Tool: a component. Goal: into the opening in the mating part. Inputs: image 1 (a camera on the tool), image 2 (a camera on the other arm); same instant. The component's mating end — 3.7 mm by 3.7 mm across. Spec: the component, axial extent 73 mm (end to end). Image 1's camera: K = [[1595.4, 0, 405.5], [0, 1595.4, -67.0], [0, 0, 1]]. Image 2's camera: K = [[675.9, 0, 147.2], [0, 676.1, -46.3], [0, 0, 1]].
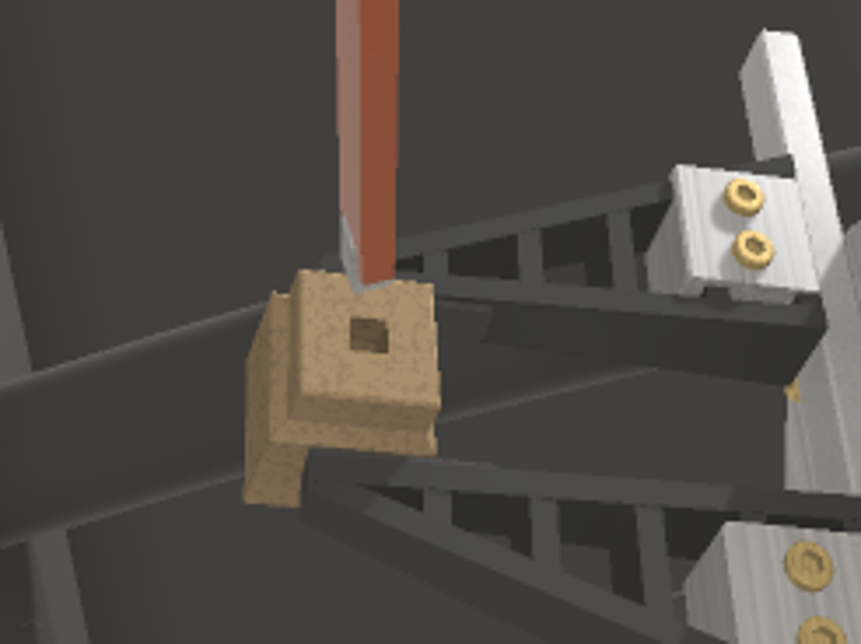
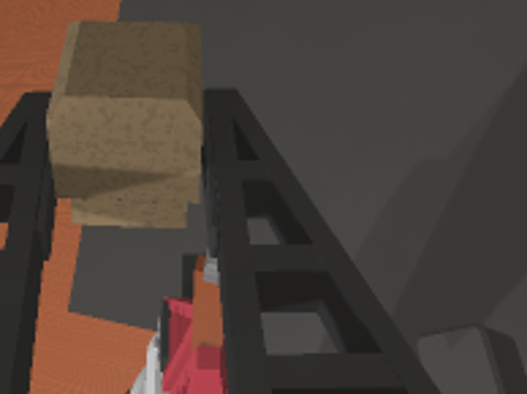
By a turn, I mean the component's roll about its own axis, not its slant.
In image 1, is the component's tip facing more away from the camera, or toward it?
Away
